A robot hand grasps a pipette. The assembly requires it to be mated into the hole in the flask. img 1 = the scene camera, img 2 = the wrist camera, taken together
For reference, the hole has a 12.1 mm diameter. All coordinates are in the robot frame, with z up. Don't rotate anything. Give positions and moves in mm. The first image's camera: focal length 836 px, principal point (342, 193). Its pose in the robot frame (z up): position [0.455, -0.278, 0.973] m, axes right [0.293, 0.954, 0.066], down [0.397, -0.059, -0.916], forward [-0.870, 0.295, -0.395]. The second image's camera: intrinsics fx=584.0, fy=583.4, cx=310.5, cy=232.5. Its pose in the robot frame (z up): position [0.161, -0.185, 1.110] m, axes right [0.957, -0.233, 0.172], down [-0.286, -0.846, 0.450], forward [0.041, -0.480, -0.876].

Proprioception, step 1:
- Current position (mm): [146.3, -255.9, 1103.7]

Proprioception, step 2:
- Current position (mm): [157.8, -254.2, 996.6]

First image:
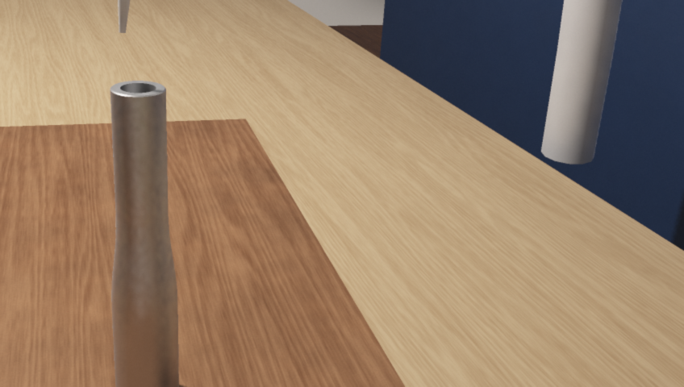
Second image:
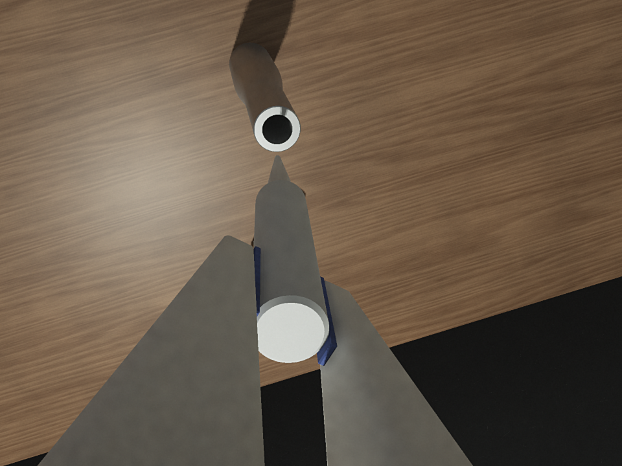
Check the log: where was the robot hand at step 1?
[146.3, -255.9, 1103.7]
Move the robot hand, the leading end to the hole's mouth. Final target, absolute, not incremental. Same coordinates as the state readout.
[161.2, -249.8, 978.2]
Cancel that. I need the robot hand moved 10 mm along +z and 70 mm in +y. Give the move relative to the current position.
[0.0, 70.0, 10.0]
